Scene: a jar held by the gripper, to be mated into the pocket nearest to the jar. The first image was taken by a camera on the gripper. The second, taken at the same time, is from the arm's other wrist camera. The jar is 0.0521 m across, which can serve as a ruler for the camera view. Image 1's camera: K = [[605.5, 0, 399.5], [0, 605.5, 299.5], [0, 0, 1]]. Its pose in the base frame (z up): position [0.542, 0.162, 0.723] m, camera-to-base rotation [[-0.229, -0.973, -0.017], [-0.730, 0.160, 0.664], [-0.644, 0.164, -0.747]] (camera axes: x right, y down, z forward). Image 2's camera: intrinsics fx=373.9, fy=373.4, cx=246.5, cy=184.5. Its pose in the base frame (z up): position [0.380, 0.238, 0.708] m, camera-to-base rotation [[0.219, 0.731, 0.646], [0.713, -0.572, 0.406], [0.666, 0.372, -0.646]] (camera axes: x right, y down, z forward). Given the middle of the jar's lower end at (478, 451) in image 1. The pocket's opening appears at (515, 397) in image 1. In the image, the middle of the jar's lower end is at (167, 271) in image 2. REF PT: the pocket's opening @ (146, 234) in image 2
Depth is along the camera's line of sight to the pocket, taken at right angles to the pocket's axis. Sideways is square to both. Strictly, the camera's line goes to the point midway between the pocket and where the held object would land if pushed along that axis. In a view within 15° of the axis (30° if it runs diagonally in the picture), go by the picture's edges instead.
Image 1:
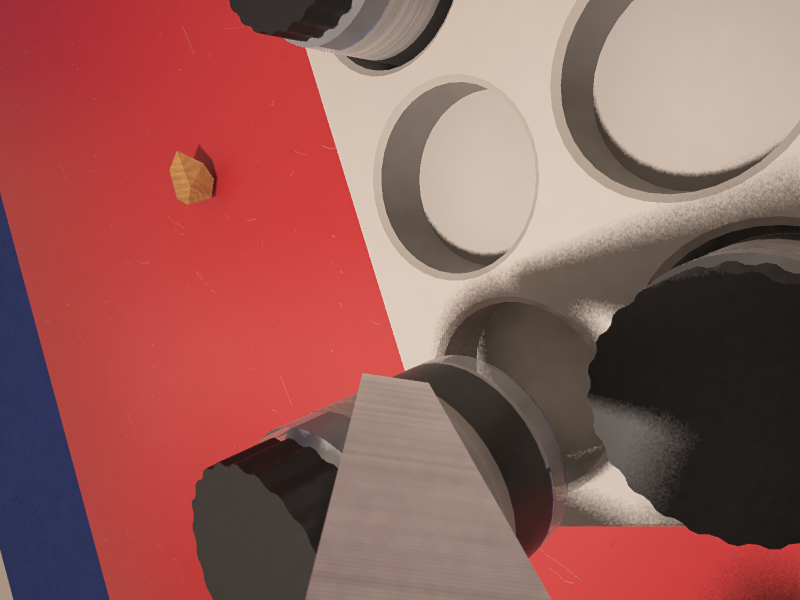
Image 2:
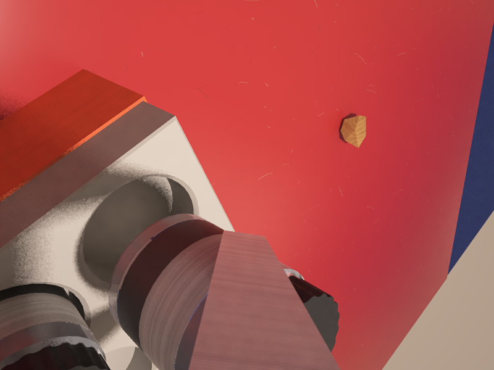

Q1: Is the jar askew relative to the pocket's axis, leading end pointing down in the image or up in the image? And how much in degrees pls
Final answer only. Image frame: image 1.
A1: 1° up
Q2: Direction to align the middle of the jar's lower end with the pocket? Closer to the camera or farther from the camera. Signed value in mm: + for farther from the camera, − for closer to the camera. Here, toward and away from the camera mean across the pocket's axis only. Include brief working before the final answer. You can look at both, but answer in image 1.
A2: Image 1: leading end at (478, 451), pocket at (515, 397)
Image 2: leading end at (167, 271), pocket at (146, 234)
Let g be the gap along the axis, d the offset away from image 1's camera, and s the offset downward in image 1
s ≈ 7.2 mm
In image 1 it looks 15.1 mm out along the axis: 0.57 g + 0.82 d - 0.03 s = 15.1
In image 2 it looks 16.8 mm out along the axis: 0.67 g - 0.15 d - 0.73 s = 16.8
Solving: g = 32.1 mm, d = -3.6 mm
So: 3.6
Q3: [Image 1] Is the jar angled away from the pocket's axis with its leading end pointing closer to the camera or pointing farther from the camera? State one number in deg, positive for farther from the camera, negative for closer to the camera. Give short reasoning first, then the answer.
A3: If it were straight, the jar would be seen about 41° from end-on
It's seen about 45° from end-on
Its tail end leans 45 - 41 = 4° farther from the camera, so its leading end points closer to the camera
So: -4
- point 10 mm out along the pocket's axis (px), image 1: (498, 407)
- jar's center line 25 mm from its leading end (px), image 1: (412, 494)
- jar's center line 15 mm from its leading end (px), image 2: (189, 289)
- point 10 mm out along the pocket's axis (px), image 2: (156, 243)
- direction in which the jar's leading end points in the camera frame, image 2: [-0.70, -0.30, 0.64]
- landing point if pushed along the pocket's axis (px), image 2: (130, 235)
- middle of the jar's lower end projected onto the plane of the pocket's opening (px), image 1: (538, 412)
